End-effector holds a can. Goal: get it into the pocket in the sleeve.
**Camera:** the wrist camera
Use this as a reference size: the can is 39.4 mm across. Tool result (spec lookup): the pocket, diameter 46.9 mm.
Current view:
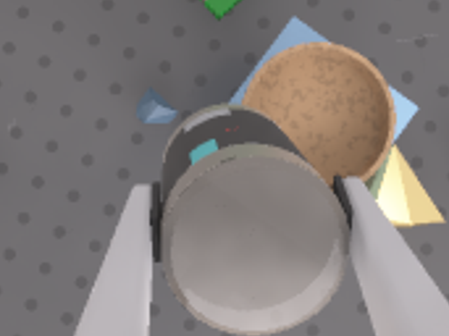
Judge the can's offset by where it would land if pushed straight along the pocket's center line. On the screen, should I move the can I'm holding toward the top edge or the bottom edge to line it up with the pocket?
top

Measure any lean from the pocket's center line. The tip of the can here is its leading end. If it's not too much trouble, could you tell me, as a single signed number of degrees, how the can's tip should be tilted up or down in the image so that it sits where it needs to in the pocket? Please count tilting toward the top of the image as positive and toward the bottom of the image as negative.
-15.7°

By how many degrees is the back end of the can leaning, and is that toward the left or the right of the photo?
2.7°, toward the right.

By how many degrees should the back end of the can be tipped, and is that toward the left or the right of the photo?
2.7°, toward the left.

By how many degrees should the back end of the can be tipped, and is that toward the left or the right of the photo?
2.7°, toward the left.

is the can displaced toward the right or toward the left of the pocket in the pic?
toward the left
